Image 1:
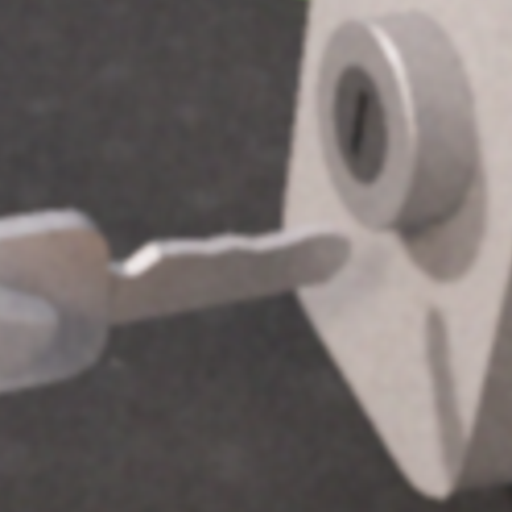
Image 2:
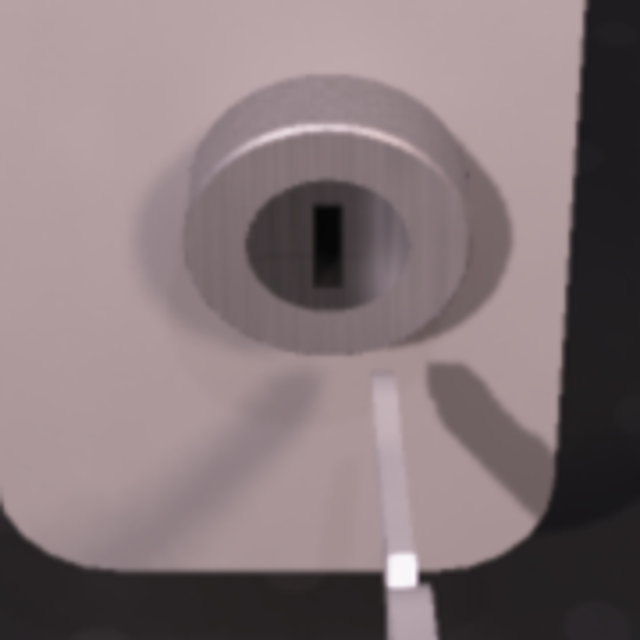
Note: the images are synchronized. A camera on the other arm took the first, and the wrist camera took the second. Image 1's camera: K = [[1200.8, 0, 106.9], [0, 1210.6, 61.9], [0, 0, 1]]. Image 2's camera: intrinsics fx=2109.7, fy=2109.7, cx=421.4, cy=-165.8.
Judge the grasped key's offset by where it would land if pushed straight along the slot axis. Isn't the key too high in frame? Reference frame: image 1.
No
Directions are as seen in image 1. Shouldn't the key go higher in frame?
Yes
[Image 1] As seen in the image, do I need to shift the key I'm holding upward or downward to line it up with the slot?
upward
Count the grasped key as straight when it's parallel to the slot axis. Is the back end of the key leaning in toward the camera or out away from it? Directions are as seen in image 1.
toward
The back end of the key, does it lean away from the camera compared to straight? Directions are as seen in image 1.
No
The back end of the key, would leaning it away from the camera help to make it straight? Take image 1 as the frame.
Yes
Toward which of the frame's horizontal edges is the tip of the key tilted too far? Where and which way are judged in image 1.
Toward the top edge
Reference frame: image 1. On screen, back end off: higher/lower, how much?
Lower, 2°
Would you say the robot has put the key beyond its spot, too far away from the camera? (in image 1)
Yes
